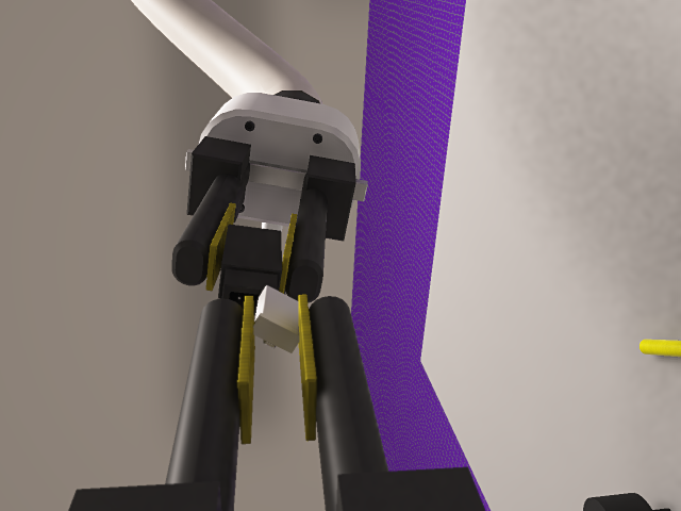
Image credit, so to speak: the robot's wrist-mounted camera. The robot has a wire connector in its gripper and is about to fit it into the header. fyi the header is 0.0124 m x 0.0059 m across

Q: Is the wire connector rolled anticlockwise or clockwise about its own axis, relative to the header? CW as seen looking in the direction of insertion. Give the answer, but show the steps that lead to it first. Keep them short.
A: Across its tip, its midline runs from (262, 291) to (295, 308)
Matched to the header, that would run from (260, 297) to (297, 302)
So it's rolled about 22° clockwise
So: clockwise

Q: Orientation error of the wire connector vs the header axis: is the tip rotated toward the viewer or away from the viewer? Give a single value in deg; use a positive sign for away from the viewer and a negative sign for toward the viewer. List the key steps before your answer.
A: Tip at (279, 300)
20 mm back along its center line: (276, 329)
If it were straight, that would be at (279, 336)
The difference has a component of 6.7 px toward the viewer
At about 2.93 px/mm, that's 6.7 / 2.93 = 2.3 mm
Its rear end leans asin(2.3 / 20) = 7° that way, so its tip points away from the viewer
So: 7

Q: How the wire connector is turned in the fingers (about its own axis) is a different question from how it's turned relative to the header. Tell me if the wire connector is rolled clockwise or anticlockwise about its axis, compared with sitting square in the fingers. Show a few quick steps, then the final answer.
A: Across its tip, its midline runs from (262, 291) to (295, 308)
Square in the fingers, that would run from (259, 300) to (298, 300)
So it's rolled about 30° clockwise
So: clockwise

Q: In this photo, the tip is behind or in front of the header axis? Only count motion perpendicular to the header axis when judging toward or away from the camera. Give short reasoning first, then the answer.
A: Tip at (279, 300), header at (248, 301)
Gap along the axis ≈ 1.7 mm
Pushed straight in, it lands at (278, 297)
Its miss has a component of 4.7 px toward the viewer
Scale that way ≈ 2.7 px/mm
Offset = 4.7 / 2.7 = 1.7 mm
So: in front

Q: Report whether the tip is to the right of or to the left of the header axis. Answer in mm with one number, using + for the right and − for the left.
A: 9.5

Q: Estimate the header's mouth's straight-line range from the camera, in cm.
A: 19.2 cm

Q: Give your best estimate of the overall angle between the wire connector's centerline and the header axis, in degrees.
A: 7
